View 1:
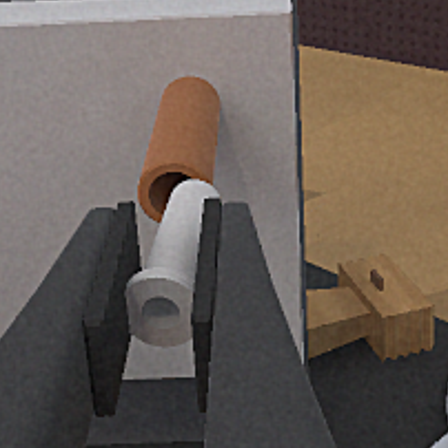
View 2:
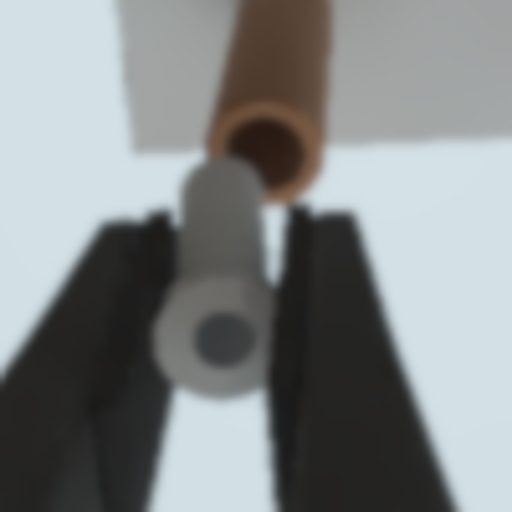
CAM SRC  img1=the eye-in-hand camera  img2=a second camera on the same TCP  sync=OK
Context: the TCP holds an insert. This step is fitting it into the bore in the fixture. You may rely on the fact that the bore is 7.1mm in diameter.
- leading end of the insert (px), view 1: [195, 202]
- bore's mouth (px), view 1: [174, 195]
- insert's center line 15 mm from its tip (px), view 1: [175, 265]
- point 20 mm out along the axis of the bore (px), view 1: [160, 270]
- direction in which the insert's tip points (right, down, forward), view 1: [0.10, -0.40, 0.91]
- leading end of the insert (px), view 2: [221, 195]
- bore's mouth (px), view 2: [264, 154]
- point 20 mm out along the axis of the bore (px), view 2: [247, 270]
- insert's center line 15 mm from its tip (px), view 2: [222, 277]
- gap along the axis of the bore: 5.0 mm
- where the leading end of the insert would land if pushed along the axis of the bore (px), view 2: [226, 169]
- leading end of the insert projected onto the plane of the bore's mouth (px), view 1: [197, 186]

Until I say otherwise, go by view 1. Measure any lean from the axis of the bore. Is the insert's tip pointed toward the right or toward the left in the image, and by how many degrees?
Toward the right, 5°

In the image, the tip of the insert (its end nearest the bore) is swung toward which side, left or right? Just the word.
right

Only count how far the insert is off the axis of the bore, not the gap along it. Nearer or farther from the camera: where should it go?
farther

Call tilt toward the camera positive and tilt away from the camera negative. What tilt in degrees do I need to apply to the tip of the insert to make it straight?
-4°

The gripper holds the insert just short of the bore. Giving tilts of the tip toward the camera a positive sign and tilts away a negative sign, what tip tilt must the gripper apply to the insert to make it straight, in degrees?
-4°

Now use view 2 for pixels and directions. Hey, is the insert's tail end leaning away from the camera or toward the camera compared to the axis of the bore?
toward

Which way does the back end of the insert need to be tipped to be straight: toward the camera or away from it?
The back end needs to be tipped away from the camera.
